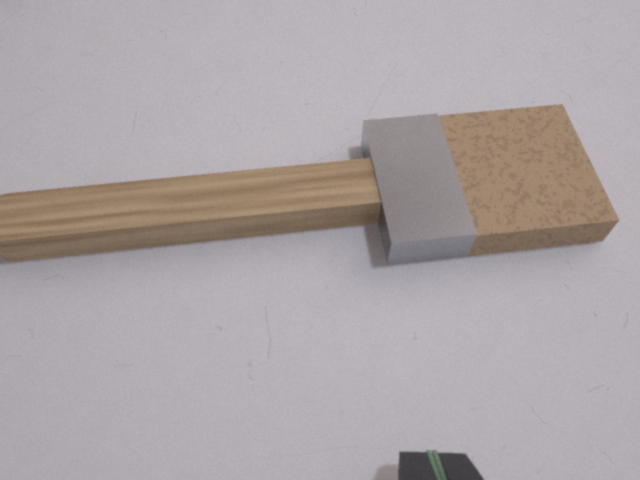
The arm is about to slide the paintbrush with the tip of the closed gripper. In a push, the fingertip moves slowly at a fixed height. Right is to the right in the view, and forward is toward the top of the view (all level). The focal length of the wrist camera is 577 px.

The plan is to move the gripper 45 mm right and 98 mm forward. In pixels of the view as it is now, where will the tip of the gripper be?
(534, 158)

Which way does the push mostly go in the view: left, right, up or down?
up

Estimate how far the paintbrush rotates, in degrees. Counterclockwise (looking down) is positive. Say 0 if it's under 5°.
17
